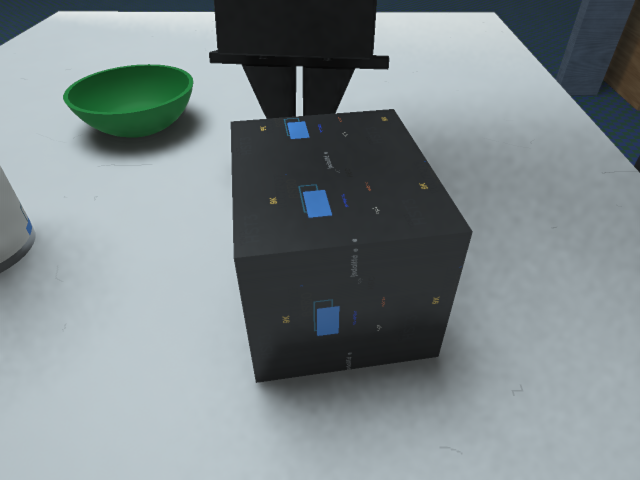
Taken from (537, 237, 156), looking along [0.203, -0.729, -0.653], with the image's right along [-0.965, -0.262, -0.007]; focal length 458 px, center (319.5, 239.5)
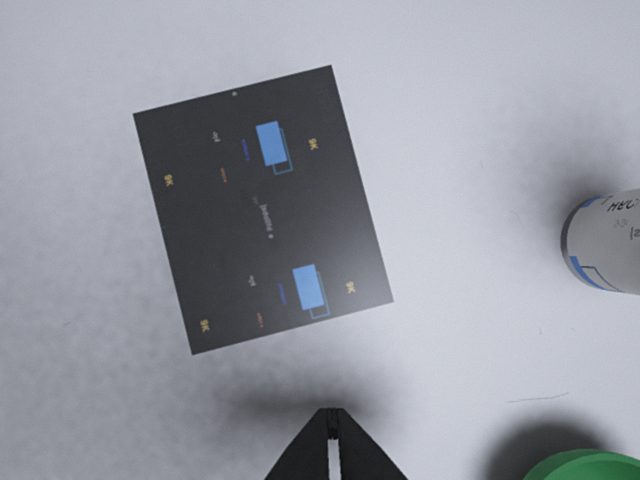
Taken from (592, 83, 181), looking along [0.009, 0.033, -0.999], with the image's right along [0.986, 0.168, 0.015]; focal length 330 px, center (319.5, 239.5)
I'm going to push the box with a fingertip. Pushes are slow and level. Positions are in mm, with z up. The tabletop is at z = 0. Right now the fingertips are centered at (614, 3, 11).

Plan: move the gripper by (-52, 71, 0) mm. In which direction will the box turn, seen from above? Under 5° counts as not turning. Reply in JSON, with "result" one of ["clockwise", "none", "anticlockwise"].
{"result": "clockwise"}
